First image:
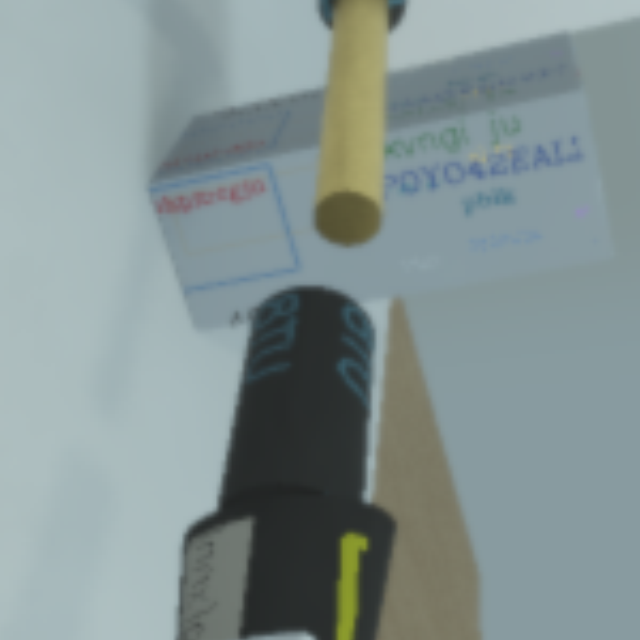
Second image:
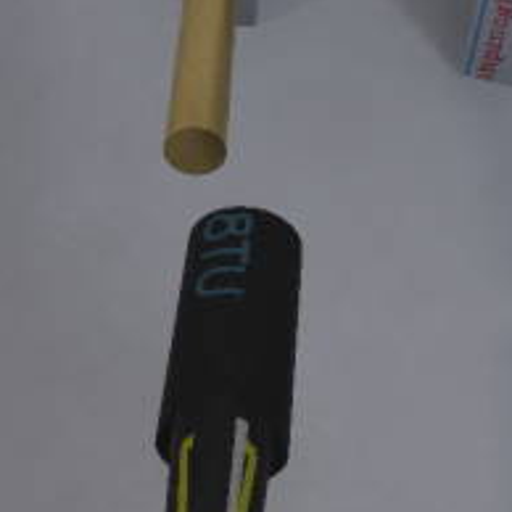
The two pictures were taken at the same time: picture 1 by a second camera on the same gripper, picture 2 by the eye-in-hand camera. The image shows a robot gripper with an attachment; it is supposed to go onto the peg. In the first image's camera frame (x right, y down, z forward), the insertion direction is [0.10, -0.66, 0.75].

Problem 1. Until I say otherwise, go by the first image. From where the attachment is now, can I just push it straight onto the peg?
No. Tilt the attachment's back end 3° away from the camera, pivoting on its leading end. Move the attachment 2.2 mm right and 6.5 mm towards the camera. Then slide it straight on.
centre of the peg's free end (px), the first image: (347, 219)
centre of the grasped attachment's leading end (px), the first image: (312, 332)
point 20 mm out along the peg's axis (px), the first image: (336, 378)
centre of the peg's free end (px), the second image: (194, 151)
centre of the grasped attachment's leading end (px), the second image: (245, 244)
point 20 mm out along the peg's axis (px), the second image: (178, 309)
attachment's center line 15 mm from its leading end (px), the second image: (230, 372)
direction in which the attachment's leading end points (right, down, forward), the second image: [0.13, -0.75, 0.65]
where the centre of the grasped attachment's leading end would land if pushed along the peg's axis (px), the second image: (248, 186)
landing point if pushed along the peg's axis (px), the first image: (318, 273)

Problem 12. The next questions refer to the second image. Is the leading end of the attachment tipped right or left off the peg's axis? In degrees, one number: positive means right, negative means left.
+3

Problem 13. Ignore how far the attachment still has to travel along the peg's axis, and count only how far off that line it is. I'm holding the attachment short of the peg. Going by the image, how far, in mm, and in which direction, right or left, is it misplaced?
5.5 mm, right

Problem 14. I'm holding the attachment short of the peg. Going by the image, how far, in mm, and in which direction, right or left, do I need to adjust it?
5.5 mm, left
